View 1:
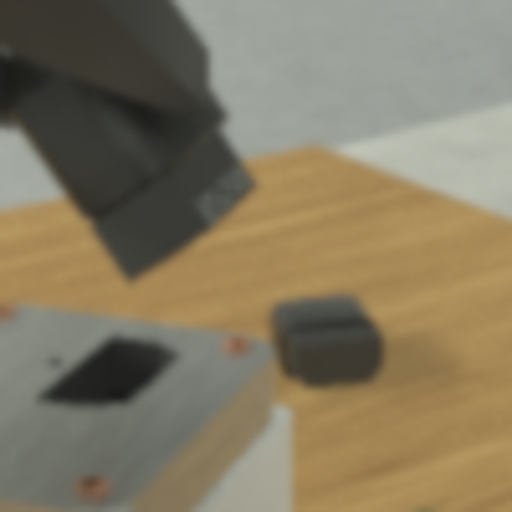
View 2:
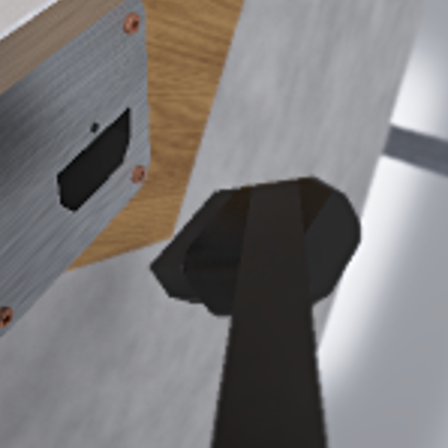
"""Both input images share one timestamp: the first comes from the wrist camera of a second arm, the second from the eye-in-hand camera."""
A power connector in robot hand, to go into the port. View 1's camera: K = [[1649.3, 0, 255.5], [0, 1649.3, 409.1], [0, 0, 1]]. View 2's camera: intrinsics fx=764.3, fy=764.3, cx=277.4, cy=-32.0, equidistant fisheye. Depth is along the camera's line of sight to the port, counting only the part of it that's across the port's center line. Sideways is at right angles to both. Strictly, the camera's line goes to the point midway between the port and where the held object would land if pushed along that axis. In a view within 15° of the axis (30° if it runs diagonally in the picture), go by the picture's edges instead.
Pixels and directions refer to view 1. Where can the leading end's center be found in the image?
(200, 229)
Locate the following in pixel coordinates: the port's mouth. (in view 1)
(114, 372)
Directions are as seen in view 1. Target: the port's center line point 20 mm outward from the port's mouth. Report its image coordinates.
(106, 235)
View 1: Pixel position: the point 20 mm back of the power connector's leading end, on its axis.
(112, 99)
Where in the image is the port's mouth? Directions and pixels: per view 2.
(97, 163)
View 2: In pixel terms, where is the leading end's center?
(198, 252)
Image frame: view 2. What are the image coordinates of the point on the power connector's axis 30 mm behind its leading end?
(322, 244)
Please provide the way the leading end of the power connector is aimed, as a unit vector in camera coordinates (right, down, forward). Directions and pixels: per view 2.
[-0.76, 0.28, 0.58]
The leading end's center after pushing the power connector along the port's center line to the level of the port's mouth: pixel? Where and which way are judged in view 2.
(104, 210)
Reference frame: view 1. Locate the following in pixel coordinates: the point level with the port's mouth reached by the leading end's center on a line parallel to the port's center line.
(205, 384)
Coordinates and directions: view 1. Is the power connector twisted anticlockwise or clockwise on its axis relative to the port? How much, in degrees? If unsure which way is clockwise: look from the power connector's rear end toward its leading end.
0 deg
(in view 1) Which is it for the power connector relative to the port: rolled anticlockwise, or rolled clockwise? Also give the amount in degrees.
0 deg
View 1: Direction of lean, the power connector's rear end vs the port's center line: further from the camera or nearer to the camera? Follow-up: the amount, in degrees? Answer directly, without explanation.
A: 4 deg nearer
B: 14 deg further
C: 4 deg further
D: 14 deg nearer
B
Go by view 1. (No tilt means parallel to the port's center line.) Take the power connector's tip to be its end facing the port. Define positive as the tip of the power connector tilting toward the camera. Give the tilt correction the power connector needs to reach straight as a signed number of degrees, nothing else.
-14
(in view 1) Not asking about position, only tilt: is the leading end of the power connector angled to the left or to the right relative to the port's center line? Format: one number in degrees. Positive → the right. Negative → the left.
32
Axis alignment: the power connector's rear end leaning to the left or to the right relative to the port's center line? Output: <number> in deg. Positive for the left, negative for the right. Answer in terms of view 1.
32
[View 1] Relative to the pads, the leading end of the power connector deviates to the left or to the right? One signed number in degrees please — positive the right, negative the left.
24
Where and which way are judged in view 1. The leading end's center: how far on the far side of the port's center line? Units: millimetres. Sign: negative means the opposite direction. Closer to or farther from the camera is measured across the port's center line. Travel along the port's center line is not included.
-5.3
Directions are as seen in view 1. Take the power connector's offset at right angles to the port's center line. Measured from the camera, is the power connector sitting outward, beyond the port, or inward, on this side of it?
Inward
